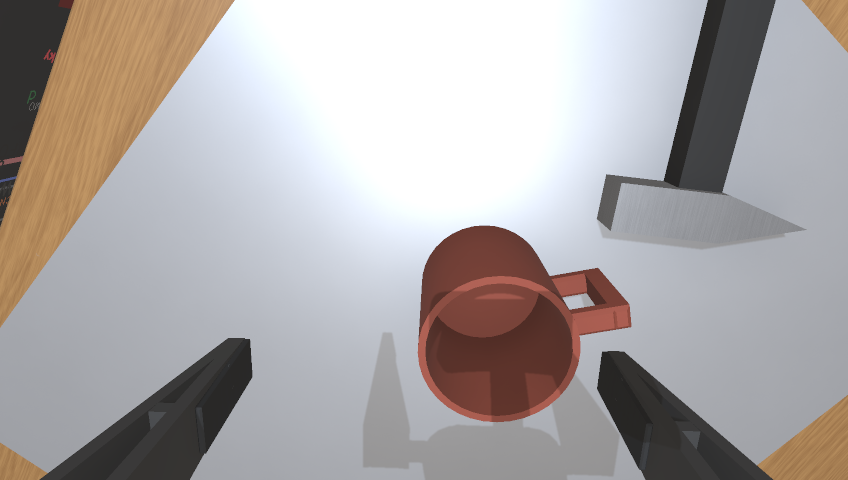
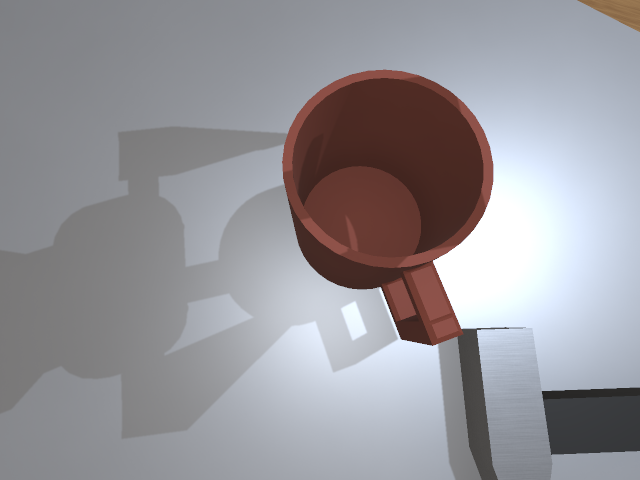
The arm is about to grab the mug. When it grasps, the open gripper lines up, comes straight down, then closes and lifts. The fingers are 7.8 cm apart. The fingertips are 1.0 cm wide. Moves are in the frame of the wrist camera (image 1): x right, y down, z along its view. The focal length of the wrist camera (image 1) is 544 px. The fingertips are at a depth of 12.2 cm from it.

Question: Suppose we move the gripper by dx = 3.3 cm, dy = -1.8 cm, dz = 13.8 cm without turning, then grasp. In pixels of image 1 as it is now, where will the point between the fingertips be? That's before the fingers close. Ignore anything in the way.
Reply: [493, 260]

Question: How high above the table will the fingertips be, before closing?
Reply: 6.4 cm

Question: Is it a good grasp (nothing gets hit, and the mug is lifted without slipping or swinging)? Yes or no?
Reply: No

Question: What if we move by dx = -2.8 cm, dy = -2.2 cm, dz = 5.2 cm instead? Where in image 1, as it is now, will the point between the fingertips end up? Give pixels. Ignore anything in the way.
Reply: [338, 258]

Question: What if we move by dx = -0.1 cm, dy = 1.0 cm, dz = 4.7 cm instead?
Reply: [420, 362]

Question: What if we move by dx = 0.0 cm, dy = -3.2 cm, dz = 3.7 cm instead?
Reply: [424, 224]
